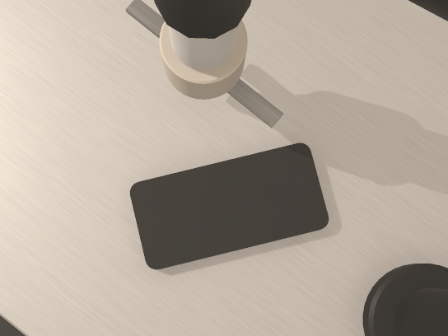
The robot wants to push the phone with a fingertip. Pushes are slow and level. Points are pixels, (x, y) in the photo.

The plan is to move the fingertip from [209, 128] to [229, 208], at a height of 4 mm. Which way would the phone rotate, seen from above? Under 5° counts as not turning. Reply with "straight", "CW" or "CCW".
straight
